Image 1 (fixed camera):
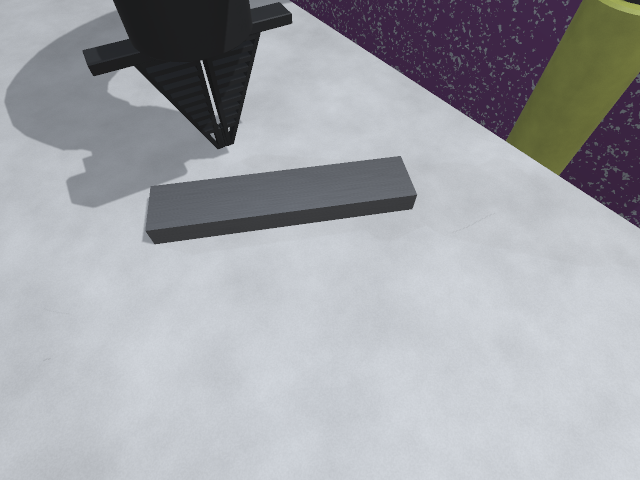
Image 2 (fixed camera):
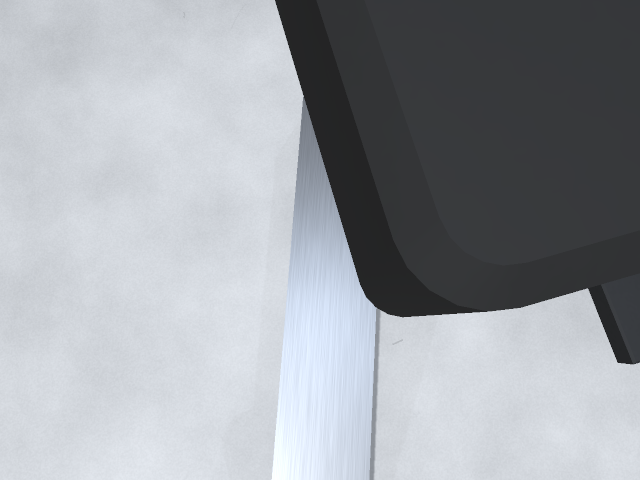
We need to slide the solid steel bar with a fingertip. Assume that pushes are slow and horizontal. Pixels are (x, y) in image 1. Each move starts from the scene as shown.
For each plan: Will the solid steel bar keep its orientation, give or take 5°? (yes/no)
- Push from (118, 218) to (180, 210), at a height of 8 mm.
yes
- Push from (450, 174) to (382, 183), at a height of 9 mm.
yes
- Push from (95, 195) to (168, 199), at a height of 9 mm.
yes
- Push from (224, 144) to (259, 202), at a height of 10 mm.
no
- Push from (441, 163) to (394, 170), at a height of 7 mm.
yes
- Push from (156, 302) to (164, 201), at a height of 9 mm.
no
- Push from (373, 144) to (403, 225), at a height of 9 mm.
no
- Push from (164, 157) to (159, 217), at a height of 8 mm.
no
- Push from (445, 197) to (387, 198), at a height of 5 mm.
yes
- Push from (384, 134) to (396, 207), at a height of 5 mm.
no
